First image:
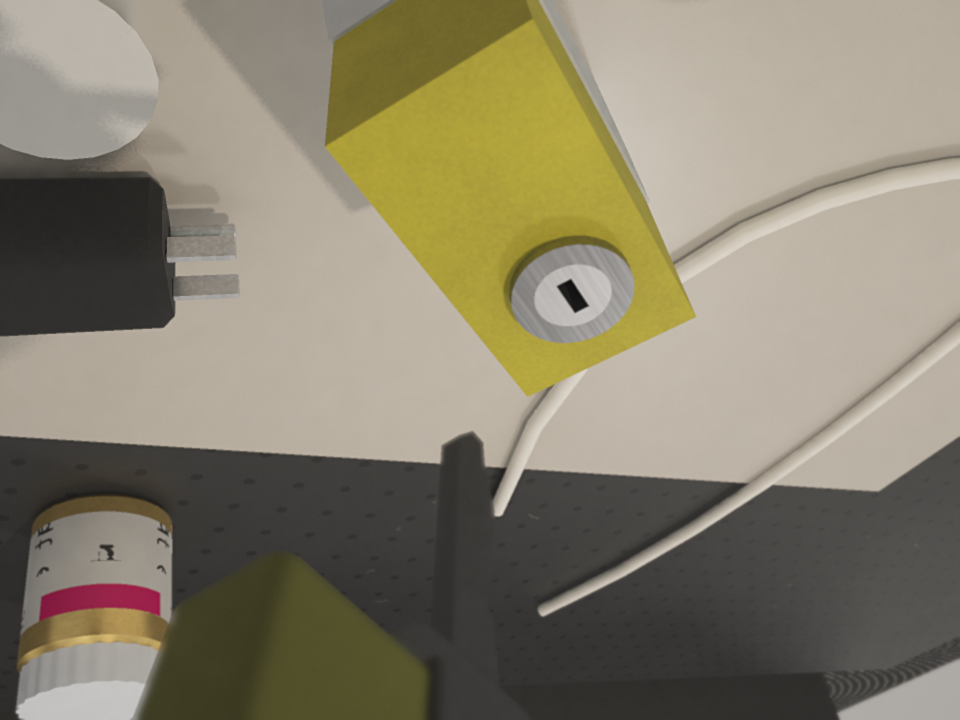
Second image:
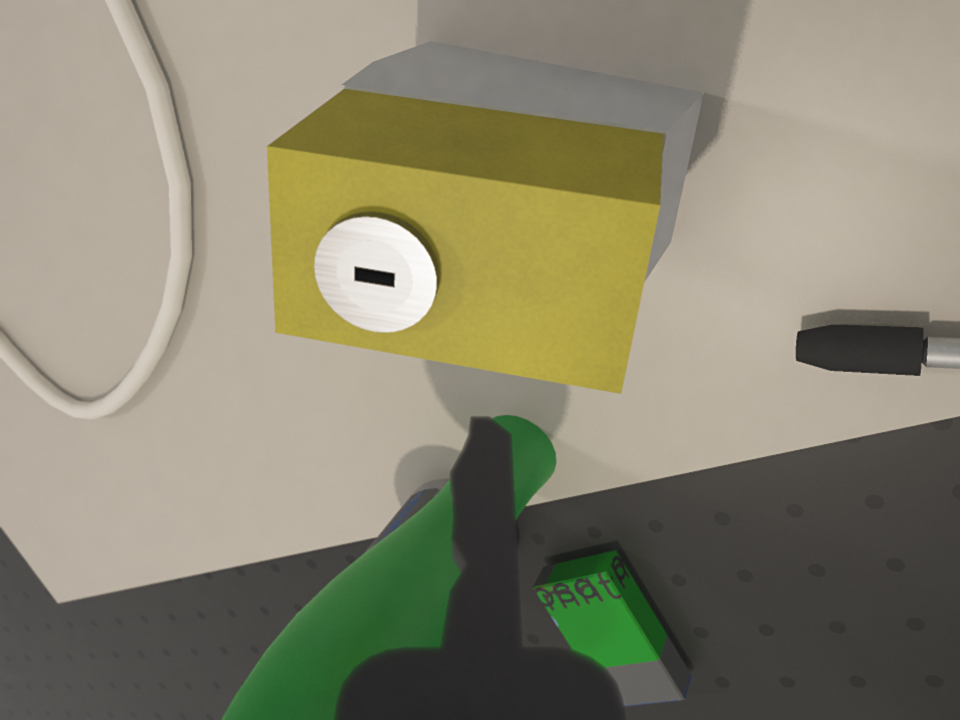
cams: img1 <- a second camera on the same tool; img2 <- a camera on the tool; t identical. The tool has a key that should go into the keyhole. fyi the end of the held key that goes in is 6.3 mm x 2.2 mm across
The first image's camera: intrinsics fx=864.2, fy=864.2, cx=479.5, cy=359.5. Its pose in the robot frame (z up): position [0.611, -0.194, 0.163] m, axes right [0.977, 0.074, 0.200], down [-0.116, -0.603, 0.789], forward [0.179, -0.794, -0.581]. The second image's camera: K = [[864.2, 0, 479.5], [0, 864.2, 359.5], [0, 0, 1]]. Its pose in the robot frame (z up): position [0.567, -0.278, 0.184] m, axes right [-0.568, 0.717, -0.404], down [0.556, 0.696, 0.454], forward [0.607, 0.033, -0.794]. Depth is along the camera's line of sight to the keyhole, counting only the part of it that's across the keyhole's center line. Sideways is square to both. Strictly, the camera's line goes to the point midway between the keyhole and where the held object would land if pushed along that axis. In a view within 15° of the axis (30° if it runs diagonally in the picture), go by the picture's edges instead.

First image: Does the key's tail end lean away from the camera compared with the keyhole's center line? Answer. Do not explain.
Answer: no

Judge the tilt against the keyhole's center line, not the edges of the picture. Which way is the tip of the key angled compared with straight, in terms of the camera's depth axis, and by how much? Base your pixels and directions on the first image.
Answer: Away from the camera, 11°

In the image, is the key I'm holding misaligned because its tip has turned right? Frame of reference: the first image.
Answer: Yes

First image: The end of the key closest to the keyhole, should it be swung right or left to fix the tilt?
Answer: It should be swung left.

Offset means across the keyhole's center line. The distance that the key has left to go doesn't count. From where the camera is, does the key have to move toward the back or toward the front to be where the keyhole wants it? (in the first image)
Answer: back

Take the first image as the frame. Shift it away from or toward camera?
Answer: Away

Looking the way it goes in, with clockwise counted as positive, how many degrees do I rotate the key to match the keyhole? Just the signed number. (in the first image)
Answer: +5

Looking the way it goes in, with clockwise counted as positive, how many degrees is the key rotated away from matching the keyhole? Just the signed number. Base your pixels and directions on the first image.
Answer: -5
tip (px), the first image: (469, 441)
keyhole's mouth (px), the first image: (572, 296)
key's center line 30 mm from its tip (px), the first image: (465, 687)
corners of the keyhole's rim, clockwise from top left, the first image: (555, 285), (571, 278), (589, 306), (574, 313)
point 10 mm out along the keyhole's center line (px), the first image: (584, 337)
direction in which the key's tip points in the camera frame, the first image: [0.00, -0.54, 0.84]
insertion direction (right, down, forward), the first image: [-0.09, -0.67, 0.74]
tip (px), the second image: (479, 425)
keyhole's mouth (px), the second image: (374, 276)
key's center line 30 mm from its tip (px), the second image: (479, 669)
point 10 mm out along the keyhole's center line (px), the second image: (354, 306)
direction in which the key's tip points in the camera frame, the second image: [0.00, -0.54, 0.84]
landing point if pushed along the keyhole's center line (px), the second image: (538, 251)
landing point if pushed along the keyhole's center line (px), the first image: (443, 209)
